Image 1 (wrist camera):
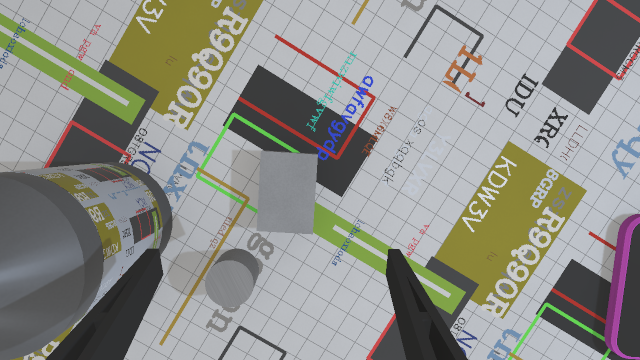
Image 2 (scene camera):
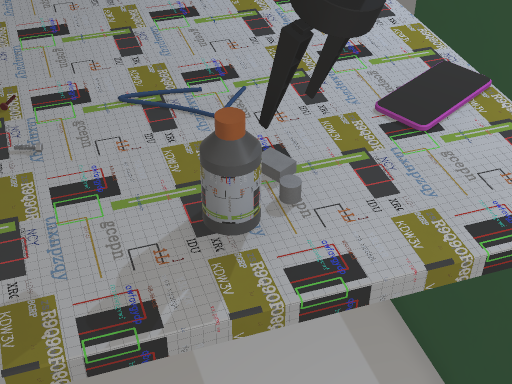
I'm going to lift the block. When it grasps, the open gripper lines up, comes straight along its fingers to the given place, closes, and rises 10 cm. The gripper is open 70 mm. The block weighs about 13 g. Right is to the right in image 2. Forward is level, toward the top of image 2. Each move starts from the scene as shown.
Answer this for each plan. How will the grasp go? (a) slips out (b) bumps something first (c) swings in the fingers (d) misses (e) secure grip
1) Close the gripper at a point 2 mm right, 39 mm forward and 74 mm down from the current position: b
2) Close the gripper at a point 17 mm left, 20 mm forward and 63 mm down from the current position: d
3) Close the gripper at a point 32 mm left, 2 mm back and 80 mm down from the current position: b
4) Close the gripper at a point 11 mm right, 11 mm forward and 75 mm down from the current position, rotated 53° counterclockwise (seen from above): a
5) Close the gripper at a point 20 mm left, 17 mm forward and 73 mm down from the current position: e
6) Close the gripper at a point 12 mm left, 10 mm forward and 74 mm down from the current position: e
